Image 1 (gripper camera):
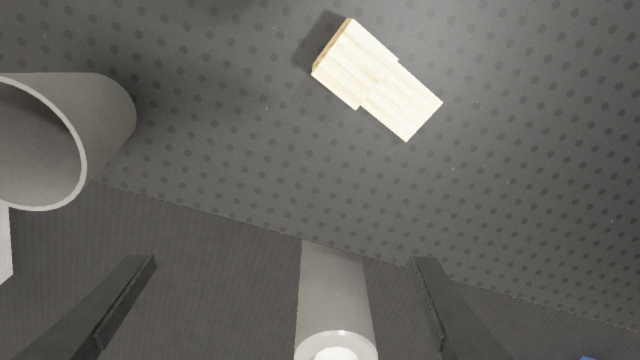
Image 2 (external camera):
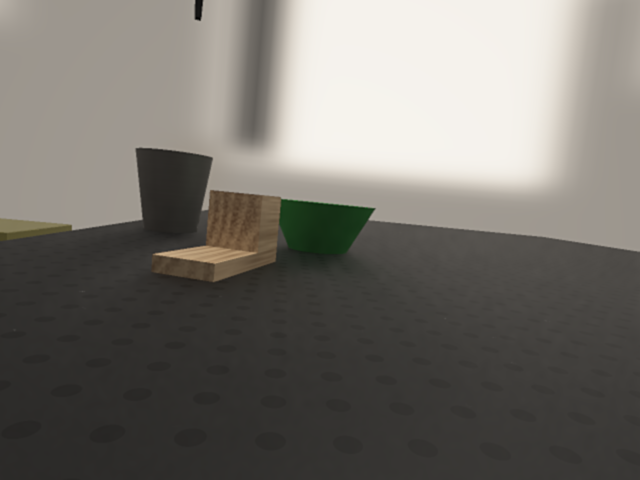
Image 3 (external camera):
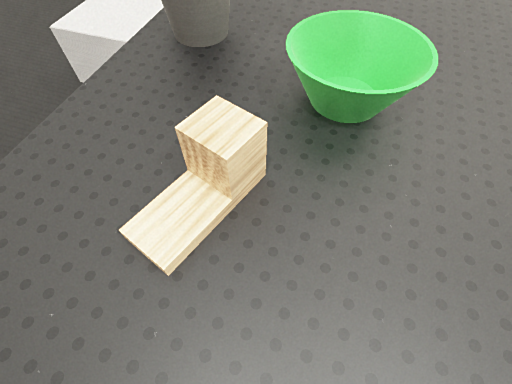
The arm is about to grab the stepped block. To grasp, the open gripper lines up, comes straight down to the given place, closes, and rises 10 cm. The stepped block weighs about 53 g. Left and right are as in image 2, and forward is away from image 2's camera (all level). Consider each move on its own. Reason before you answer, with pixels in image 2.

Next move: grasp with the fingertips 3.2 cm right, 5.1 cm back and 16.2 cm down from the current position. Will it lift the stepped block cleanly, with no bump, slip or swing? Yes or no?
Open fingertips: (206, 226) and (223, 239)
Their height above the table: 2.2 cm
Way in: clear.
The fingers overlap it by 2.6 cm from their tips.
They only catch its edge, so the first finger pushes it aside.
Answer: No

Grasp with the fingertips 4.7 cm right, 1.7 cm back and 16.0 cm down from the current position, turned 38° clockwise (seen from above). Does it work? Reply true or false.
Open fingertips: (222, 231) and (266, 226)
Their height above the table: 2.4 cm
Way in: clear.
The fingers overlap it by 2.5 cm from their tips.
Width at the pads: 3.4 cm
Once gripped, the pads press on it head-on.
Weight: about 53 g
Center of mass: (236, 235), 1.2 cm horizontally from the middle of where it's gripped
The pads can hold that.
Answer: true

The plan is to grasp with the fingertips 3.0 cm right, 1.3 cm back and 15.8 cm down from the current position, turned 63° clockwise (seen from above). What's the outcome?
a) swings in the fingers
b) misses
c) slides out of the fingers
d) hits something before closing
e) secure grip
Open fingertips: (180, 221) and (262, 223)
Their height above the table: 2.6 cm
Way in: clear.
The fingers overlap it by 2.2 cm from their tips.
They meet a corner or a slope.
That's too steep for friction to hold.
Answer: c

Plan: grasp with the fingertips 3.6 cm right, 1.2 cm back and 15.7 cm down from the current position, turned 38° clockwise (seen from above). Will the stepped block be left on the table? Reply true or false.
Open fingertips: (208, 223) and (254, 221)
Their height above the table: 2.7 cm
Way in: clear.
The fingers overlap it by 2.1 cm from their tips.
Width at the pads: 3.4 cm
Once gripped, the pads press on it head-on.
Weight: about 53 g
Center of mass: (236, 235), 1.4 cm horizontally from the middle of where it's gripped
The pads can hold that.
Answer: false
